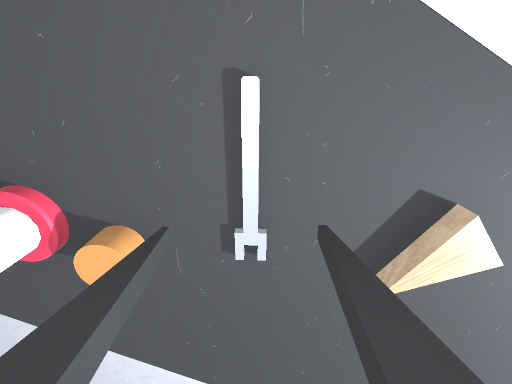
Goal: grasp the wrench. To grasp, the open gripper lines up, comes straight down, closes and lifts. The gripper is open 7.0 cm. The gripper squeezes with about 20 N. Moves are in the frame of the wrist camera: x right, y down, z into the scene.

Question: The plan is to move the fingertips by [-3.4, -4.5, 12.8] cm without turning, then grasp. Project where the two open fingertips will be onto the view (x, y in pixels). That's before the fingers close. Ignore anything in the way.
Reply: [182, 166] and [250, 165]

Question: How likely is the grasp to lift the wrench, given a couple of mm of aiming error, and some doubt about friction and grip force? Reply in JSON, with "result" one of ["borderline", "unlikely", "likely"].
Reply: {"result": "unlikely"}

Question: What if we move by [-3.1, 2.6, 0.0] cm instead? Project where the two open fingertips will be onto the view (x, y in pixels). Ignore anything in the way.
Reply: [106, 287] and [251, 286]

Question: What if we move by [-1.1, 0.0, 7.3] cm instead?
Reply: [190, 216] and [279, 215]

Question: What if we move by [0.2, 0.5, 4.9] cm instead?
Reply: [199, 227] and [302, 226]

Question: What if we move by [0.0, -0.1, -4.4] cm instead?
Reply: [120, 254] and [357, 253]

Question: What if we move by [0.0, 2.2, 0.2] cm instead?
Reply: [173, 275] and [316, 275]

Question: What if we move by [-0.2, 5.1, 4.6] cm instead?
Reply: [192, 296] and [296, 296]

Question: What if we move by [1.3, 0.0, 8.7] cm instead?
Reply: [223, 215] and [306, 214]

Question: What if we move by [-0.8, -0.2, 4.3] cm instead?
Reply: [183, 218] and [289, 217]
